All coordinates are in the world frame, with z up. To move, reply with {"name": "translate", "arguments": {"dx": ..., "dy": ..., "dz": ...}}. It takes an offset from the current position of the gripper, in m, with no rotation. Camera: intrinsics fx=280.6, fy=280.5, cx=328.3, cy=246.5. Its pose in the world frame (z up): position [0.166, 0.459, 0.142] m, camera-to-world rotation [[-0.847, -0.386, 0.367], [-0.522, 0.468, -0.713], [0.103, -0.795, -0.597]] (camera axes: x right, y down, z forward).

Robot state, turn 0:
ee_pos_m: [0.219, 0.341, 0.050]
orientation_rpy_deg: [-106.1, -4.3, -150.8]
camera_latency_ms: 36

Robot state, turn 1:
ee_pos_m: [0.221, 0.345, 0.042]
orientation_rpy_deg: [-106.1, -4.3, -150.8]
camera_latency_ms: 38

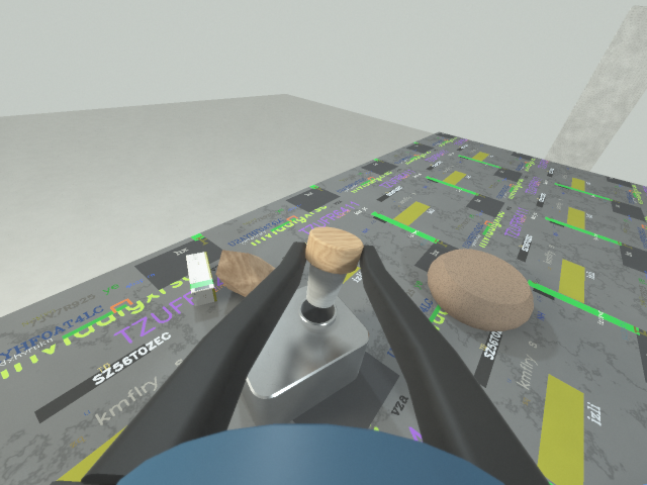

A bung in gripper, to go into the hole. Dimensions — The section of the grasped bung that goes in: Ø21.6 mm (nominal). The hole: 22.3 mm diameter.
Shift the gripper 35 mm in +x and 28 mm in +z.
{"name": "translate", "arguments": {"dx": 0.035, "dy": 0.000, "dz": 0.028}}
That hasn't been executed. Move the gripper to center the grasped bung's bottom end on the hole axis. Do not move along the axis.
{"name": "translate", "arguments": {"dx": 0.003, "dy": -0.005, "dz": 0.000}}
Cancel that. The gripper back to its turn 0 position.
{"name": "translate", "arguments": {"dx": -0.002, "dy": -0.004, "dz": 0.008}}
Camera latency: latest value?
38 ms
